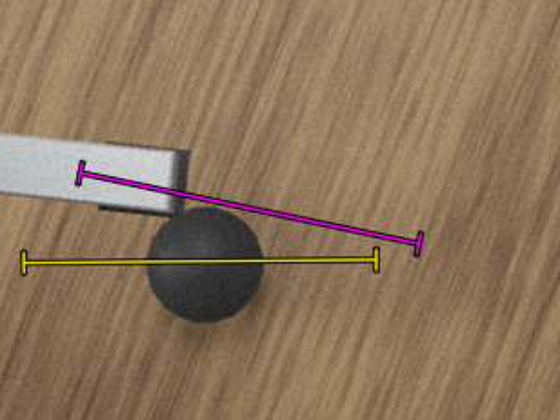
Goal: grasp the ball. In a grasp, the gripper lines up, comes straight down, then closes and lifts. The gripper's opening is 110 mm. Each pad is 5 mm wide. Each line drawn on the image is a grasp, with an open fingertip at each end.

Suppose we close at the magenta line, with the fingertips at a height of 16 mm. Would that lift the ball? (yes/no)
no
